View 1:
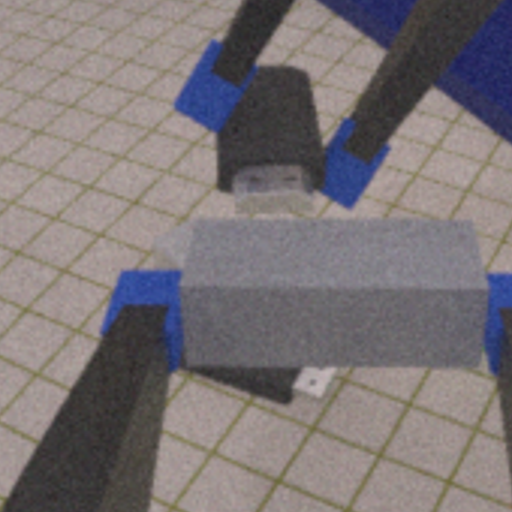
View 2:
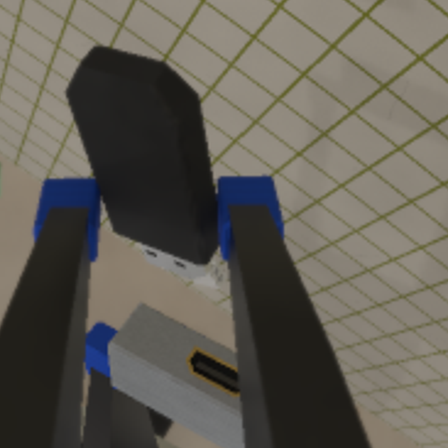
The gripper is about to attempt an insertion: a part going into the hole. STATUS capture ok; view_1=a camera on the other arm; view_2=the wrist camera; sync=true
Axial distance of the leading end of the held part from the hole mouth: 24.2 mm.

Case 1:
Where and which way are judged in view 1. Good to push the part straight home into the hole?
No. Swing the part's back end 7° right and 6° away from the camera, pivoting on its leading end. Turn it 2° clockwise, as seen from its back end. Move the part 13.9 mm right and 5.0 mm toward the camera. Then guide it straight in.
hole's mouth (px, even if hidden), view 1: (358, 252)
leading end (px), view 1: (275, 203)
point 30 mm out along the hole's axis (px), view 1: (355, 166)
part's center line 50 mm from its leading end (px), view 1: (260, 76)
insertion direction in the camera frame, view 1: [-0.01, 0.58, -0.82]
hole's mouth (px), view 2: (220, 374)
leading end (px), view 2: (174, 262)
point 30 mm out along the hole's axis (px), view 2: (230, 294)
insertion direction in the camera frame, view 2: [-0.02, 0.60, 0.80]
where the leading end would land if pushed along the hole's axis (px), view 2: (173, 328)
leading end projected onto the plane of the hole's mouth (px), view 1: (266, 276)
